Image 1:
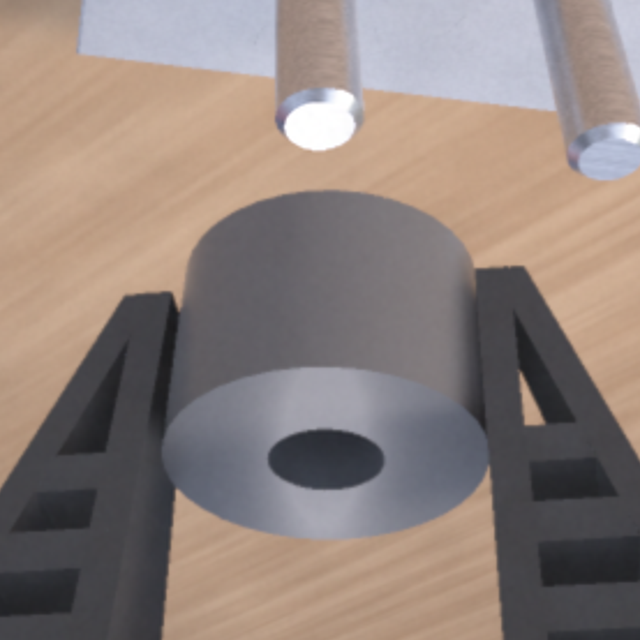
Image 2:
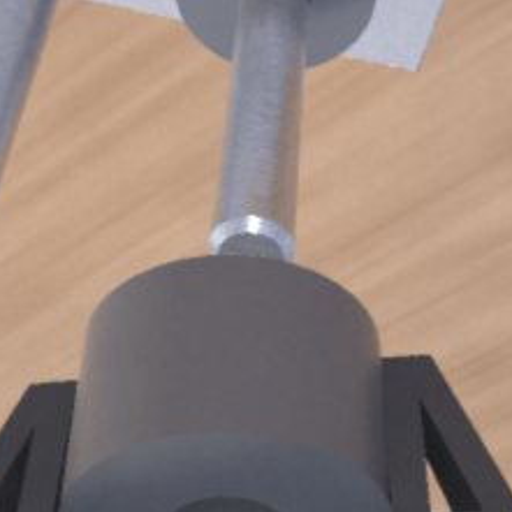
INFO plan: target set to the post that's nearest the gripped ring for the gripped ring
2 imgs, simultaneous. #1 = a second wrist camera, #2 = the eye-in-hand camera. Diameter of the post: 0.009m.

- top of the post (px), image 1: [320, 126]
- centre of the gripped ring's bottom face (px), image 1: [331, 283]
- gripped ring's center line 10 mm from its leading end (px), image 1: [328, 377]
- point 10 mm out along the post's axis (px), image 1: [322, 206]
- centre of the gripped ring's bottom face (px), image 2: [232, 351]
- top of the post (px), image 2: [250, 255]
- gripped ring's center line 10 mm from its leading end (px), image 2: [229, 446]
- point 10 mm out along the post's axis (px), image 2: [243, 330]
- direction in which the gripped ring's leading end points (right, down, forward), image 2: [0.00, -0.64, 0.77]
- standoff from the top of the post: 15.9 mm
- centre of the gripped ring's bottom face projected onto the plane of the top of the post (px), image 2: [244, 228]
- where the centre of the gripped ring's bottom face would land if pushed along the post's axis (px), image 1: [326, 152]

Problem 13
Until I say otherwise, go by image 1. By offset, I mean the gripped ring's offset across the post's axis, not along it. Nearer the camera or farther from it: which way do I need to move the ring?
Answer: Nearer the camera.

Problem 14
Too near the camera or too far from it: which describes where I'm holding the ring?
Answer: Too far from it.

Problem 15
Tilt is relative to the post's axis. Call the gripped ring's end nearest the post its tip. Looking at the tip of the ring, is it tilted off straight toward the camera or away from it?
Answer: Away

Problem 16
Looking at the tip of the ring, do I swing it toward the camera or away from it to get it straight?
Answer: Toward

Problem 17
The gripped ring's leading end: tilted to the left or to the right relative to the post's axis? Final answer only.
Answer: right

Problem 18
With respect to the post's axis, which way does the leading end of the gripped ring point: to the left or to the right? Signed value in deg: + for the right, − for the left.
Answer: 3

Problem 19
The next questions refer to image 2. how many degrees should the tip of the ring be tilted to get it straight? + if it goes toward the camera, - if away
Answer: -2°

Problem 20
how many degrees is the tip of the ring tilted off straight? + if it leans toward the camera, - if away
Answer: +2°

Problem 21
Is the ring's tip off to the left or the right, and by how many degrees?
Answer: The left, 3°

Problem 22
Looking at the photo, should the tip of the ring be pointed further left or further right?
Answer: It should be pointed further right.
